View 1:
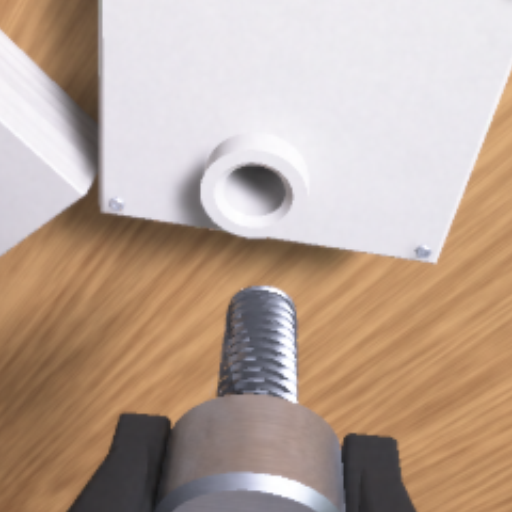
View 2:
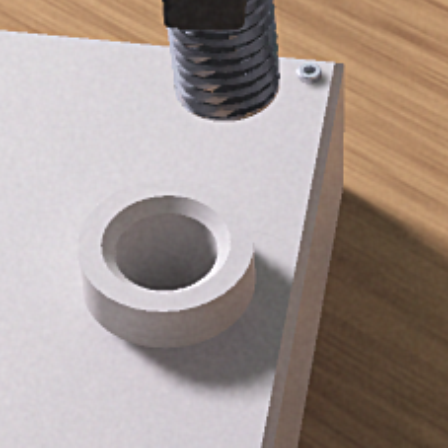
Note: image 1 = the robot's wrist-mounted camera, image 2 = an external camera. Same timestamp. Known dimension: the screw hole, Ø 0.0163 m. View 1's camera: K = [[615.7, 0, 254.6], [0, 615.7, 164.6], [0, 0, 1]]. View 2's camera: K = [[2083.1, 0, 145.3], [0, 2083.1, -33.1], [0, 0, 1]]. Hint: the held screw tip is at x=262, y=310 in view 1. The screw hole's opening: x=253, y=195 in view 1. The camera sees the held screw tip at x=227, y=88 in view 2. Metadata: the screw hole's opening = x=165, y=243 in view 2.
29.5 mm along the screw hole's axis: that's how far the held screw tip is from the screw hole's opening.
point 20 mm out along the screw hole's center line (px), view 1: x=246, y=246
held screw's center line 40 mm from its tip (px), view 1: x=252, y=476
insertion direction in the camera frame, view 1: [0.08, -0.54, 0.84]
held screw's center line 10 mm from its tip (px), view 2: x=222, y=37
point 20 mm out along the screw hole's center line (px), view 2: x=159, y=153
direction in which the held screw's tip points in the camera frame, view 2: [0.10, 0.78, 0.62]
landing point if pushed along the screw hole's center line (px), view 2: x=233, y=223
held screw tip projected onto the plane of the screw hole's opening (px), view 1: x=269, y=228
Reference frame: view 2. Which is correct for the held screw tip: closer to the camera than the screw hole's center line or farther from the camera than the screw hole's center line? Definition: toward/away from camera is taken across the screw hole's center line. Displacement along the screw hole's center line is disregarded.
farther
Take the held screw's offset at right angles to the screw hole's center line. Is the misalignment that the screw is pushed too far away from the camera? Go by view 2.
Yes
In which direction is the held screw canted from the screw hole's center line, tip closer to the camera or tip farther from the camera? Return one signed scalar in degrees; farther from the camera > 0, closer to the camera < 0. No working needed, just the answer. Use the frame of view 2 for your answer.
-2
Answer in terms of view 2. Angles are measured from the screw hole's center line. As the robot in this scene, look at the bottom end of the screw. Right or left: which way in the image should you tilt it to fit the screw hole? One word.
left
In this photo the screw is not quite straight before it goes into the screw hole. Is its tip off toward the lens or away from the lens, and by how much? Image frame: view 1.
Away from the lens, 3°
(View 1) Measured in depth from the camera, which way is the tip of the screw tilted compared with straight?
Away from the camera
